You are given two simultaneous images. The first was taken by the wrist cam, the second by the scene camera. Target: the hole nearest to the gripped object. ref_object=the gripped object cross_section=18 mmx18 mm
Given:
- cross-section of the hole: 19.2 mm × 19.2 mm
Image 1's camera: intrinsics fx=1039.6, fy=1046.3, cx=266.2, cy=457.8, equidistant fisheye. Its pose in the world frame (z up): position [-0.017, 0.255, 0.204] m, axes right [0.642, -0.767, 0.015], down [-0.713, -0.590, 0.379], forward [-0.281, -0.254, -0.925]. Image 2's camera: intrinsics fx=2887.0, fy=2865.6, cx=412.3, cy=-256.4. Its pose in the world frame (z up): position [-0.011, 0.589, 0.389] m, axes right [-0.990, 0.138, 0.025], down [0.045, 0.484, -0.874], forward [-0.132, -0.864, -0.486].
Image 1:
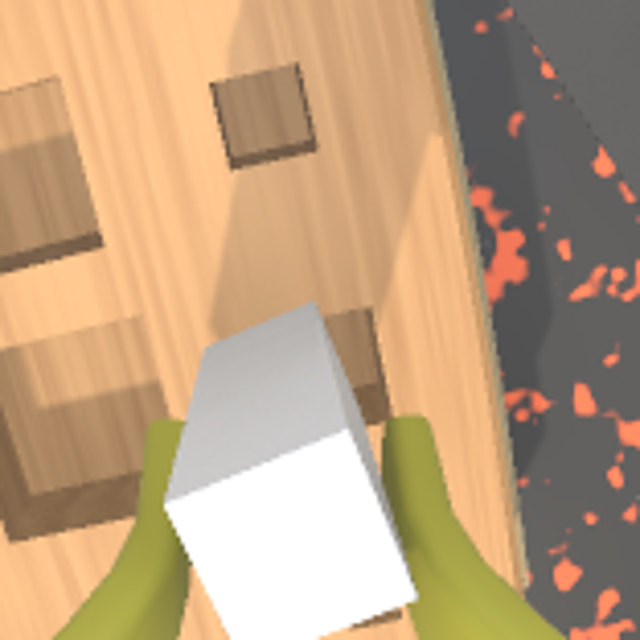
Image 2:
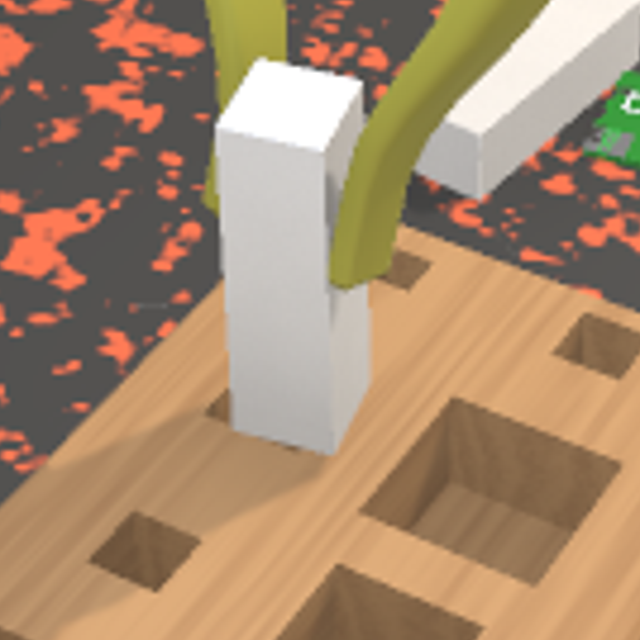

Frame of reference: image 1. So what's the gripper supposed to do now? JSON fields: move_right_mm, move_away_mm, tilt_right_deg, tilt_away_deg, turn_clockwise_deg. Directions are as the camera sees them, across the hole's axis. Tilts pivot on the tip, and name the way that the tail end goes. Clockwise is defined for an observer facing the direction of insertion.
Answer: {"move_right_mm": 6.1, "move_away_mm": 2.1, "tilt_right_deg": 0, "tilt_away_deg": 4, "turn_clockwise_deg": 10}
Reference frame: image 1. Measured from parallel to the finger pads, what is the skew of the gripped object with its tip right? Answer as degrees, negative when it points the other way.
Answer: +1.2
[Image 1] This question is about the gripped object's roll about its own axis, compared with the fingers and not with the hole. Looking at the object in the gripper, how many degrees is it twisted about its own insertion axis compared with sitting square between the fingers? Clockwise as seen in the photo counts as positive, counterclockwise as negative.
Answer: -22.6°
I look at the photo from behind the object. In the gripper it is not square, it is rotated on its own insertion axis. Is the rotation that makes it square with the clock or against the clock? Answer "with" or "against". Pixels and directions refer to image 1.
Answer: with
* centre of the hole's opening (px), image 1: (322, 377)
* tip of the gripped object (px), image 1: (282, 377)
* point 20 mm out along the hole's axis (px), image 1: (332, 422)
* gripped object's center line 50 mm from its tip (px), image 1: (289, 491)
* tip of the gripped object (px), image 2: (302, 407)
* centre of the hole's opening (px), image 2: (280, 400)
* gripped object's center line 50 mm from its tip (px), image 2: (293, 183)
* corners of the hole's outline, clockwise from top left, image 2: (262, 349), (356, 387), (298, 454), (202, 413)
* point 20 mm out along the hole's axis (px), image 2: (280, 310)
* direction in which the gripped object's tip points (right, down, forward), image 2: [0.01, 0.84, 0.54]
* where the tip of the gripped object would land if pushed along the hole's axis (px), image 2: (302, 421)
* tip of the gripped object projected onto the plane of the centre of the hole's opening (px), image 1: (282, 370)
